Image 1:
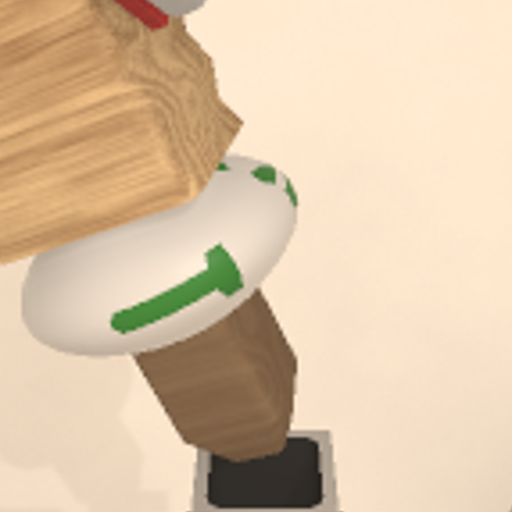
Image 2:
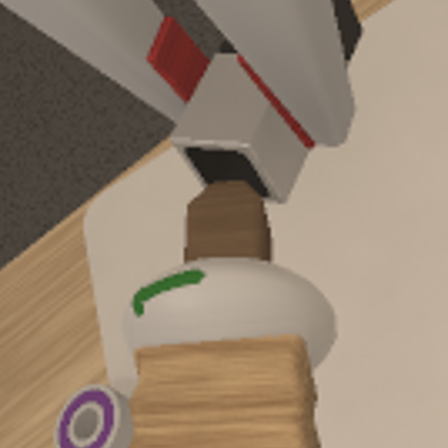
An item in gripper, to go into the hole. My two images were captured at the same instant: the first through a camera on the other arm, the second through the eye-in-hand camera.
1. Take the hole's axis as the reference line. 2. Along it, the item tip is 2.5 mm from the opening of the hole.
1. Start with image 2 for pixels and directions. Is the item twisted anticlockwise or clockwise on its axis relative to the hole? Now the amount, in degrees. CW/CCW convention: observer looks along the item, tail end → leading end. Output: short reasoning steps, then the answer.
Across its leading end, its midline runs from (211, 196) to (249, 191)
Matched to the hole, that would run from (212, 198) to (248, 189)
So it's rolled about 13° clockwise
=> Clockwise, 13°
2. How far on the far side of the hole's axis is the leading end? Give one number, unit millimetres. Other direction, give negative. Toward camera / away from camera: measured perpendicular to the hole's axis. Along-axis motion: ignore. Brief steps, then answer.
Image 2: leading end at (230, 194), hole at (226, 172)
Image 1: leading end at (263, 438), hole at (264, 470)
Let g be the gap along the axis, d the offset away from image 2's camera, and s the offset to the right in image 2
s ≈ 2.4 mm
In image 2 it looks 3.4 mm out along the axis: 0.88 g + 0.47 d = 3.4
In image 1 it looks -0.2 mm across the axis (right is positive): 0.63 d - 0.78 s = -0.2
Solving: g = 2.4 mm, d = 2.7 mm
=> 2.7
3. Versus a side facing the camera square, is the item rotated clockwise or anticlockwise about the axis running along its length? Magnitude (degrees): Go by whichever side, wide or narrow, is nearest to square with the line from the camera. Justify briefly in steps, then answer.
Across its leading end, its midline runs from (211, 196) to (249, 191)
Square to the camera, that would run from (210, 193) to (249, 194)
So it's rolled about 11° anticlockwise
=> Anticlockwise, 11°
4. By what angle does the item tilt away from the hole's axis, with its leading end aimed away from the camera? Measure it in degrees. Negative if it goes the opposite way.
16
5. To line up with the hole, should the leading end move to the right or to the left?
Left
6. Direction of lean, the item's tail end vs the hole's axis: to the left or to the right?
Right
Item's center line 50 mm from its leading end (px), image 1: (80, 110)
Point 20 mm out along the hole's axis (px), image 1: (264, 337)
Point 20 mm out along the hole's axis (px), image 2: (183, 259)
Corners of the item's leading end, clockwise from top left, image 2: (207, 183), (246, 179), (252, 204), (214, 208)
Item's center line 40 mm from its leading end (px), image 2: (228, 381)
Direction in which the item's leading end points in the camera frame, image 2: [0.03, -0.74, 0.67]
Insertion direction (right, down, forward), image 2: [0.41, -0.78, 0.47]
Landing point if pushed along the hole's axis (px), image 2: (235, 183)
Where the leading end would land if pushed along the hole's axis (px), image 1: (263, 454)
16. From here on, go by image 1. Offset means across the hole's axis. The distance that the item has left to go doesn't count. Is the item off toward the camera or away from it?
away
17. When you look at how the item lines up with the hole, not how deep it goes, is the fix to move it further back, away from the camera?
No
